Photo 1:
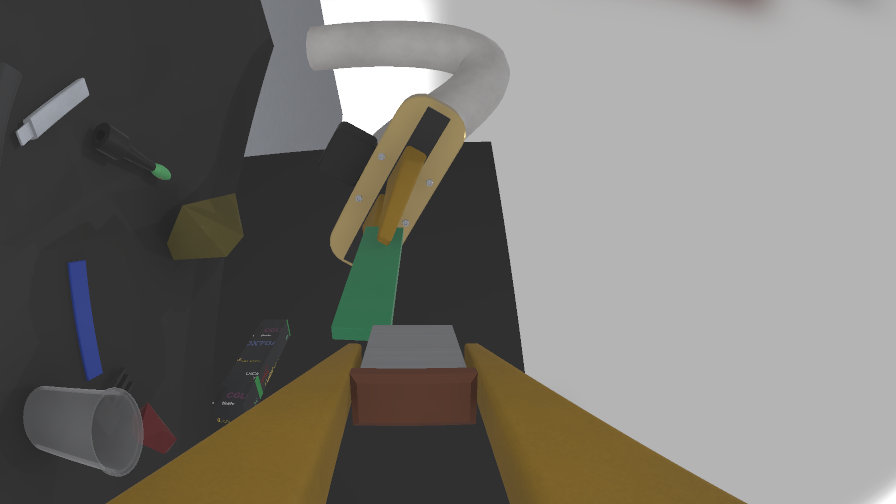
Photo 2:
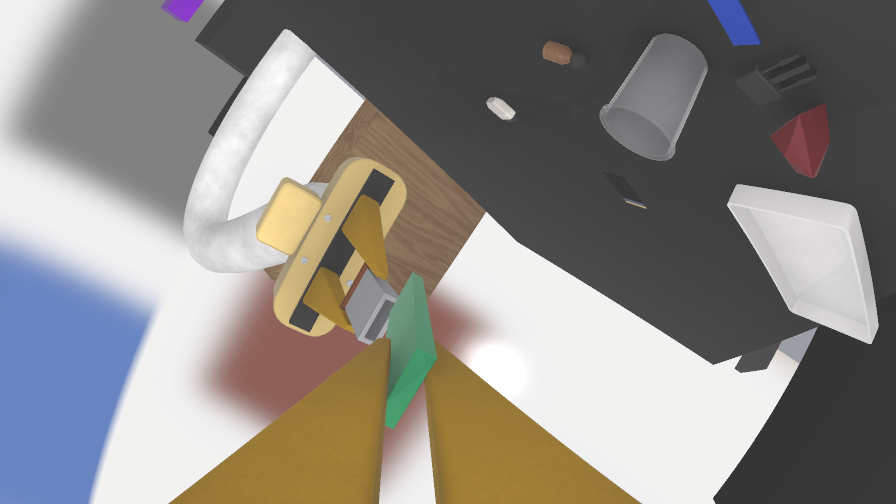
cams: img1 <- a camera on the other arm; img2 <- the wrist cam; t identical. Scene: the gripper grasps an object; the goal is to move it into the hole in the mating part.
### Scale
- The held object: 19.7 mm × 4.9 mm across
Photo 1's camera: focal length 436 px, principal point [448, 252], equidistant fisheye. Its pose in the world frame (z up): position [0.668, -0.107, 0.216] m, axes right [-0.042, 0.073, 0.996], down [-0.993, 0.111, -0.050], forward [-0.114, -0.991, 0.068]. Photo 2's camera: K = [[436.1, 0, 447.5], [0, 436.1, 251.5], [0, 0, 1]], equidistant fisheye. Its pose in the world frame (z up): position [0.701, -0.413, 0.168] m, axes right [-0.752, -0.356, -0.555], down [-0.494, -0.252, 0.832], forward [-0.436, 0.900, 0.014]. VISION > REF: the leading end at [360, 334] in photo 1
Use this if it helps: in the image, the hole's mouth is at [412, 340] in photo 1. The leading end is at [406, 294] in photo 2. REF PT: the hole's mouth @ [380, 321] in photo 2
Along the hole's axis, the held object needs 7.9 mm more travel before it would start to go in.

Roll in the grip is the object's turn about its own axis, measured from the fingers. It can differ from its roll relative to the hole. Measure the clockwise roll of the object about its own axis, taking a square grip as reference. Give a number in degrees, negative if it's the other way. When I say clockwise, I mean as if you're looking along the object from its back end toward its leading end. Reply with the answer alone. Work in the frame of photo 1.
28
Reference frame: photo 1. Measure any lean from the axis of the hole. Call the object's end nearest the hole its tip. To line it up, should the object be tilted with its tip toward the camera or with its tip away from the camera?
Tilt it 18° with its tip toward the camera.
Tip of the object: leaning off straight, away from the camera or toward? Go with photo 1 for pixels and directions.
Away
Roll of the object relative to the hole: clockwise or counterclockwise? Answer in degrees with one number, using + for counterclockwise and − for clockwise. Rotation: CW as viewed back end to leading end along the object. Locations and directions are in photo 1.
1
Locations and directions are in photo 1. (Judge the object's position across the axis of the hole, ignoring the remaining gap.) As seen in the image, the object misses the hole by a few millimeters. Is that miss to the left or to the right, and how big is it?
To the left, 17 mm
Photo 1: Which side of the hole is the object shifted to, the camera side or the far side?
The far side, 4 mm.
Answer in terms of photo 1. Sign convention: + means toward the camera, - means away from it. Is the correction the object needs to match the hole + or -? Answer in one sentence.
The correction is +.
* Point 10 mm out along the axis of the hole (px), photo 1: [412, 331]
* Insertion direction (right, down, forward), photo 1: [0.08, 0.11, -0.99]
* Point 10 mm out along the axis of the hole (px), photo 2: [385, 330]
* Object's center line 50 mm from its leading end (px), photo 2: [405, 329]
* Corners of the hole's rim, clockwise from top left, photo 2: [386, 299], [396, 304], [374, 341], [364, 337]
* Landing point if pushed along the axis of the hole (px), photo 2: [401, 288]
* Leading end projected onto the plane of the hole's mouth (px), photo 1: [357, 342]
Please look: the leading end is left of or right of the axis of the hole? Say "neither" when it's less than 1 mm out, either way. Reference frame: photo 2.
Right
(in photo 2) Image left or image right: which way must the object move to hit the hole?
Image left
